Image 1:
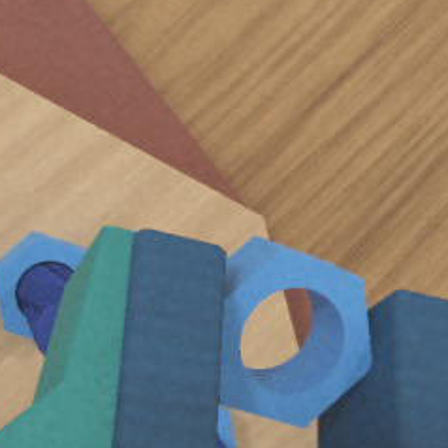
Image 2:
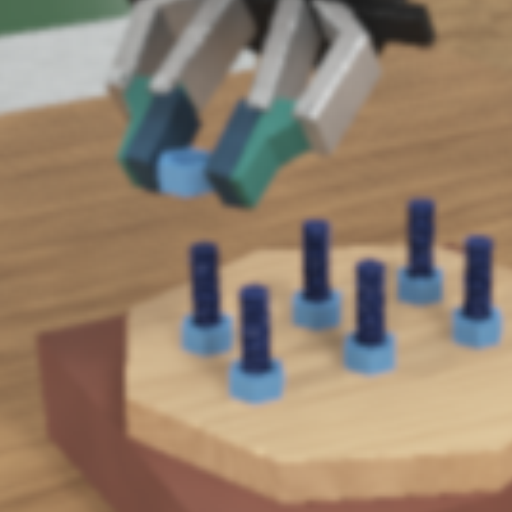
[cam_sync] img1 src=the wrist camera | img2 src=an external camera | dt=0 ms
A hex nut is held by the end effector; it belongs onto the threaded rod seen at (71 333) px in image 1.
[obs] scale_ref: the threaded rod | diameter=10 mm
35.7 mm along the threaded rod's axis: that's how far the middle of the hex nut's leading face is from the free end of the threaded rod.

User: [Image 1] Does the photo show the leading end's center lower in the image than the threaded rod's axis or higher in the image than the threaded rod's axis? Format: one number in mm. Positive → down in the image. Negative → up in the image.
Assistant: -9.4
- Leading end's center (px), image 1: [265, 319]
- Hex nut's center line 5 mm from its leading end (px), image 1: [281, 332]
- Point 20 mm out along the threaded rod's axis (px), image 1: [95, 376]
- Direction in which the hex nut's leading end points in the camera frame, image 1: [-0.32, -0.22, 0.92]
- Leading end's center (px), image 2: [189, 186]
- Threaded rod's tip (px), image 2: [253, 289]
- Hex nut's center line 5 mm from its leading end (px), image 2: [189, 170]
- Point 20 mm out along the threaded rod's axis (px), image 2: [251, 228]
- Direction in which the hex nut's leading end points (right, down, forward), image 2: [-0.01, 0.90, 0.43]
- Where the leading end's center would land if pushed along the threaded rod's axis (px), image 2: [195, 299]
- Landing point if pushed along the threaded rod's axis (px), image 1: [182, 259]
